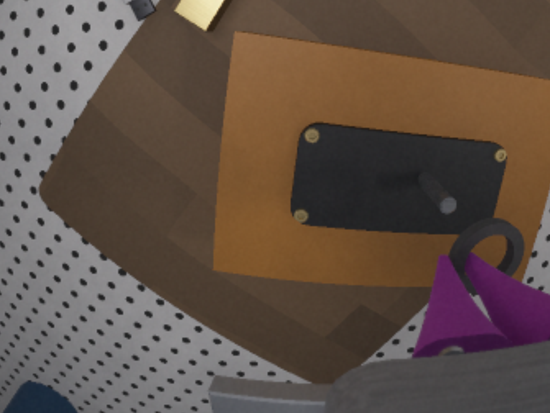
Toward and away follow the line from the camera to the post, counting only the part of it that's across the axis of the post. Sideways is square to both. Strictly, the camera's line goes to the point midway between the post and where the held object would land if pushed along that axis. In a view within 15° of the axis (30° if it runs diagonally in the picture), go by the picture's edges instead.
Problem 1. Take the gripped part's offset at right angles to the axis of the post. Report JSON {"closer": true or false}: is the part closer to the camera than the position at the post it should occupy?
{"closer": false}
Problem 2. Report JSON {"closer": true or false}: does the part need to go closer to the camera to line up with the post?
{"closer": true}
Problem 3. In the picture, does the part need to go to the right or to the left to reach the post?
It needs to go to the right.
